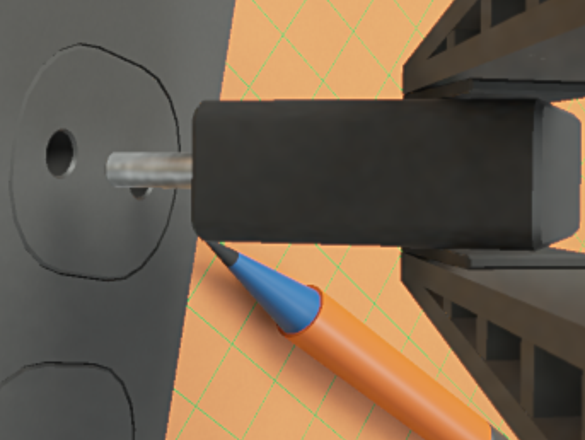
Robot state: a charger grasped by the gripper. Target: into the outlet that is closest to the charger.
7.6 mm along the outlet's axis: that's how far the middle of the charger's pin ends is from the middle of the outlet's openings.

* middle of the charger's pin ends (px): (146, 170)
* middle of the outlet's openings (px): (104, 166)
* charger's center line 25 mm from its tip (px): (324, 172)
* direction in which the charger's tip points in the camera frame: [-0.97, -0.02, 0.25]
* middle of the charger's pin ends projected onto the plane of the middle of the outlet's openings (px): (98, 165)
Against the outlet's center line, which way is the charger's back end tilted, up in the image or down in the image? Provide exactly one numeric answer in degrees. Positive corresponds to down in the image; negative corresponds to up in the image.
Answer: -5
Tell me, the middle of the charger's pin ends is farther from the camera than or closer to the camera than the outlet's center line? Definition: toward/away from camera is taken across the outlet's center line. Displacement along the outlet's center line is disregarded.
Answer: closer
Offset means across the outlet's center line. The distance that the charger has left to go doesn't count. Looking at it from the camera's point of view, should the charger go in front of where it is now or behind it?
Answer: behind
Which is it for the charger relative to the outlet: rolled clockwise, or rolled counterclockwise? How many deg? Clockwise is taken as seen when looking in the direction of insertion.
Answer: 9° counterclockwise
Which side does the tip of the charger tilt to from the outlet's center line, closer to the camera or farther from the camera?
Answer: closer
